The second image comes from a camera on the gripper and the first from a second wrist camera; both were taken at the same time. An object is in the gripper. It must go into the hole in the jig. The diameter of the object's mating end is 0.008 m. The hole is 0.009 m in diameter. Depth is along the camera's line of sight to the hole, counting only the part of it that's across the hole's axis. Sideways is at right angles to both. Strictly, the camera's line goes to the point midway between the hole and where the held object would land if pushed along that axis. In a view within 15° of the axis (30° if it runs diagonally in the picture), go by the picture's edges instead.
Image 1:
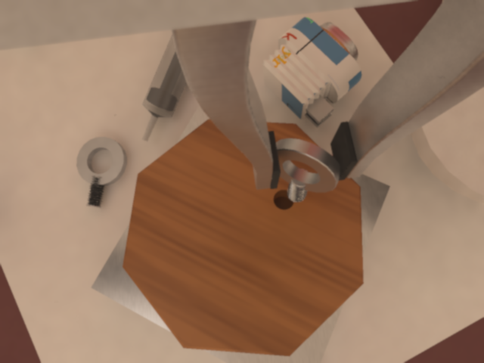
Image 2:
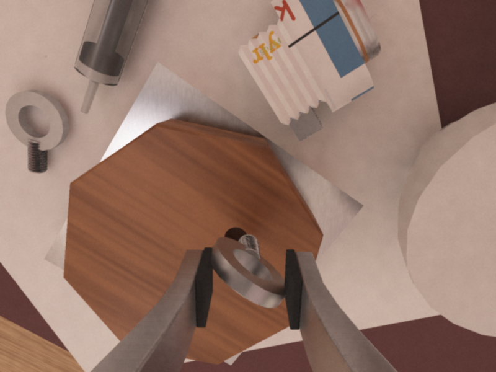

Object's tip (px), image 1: (296, 193)
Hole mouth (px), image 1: (283, 199)
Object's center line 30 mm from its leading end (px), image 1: (305, 159)
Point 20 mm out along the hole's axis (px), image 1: (288, 185)
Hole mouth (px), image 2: (235, 238)
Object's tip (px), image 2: (248, 244)
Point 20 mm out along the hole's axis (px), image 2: (232, 263)
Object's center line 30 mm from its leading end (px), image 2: (248, 278)
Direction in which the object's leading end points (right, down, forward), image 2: [0.00, -0.15, 0.99]
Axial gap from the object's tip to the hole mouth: 5.9 mm
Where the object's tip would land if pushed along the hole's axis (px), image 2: (248, 237)
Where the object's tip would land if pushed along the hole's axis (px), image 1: (295, 197)
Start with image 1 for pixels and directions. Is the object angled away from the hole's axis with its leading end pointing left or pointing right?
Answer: Right
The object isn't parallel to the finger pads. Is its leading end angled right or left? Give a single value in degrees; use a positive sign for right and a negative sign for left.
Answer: -0.6
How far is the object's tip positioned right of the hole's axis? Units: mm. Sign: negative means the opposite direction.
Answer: 4.2
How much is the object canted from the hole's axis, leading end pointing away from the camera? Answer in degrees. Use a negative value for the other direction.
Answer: -6.4
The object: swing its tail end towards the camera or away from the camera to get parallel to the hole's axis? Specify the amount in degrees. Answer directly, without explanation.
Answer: Towards, 6.4°
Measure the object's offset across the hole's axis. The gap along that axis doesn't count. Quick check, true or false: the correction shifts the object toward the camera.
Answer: True
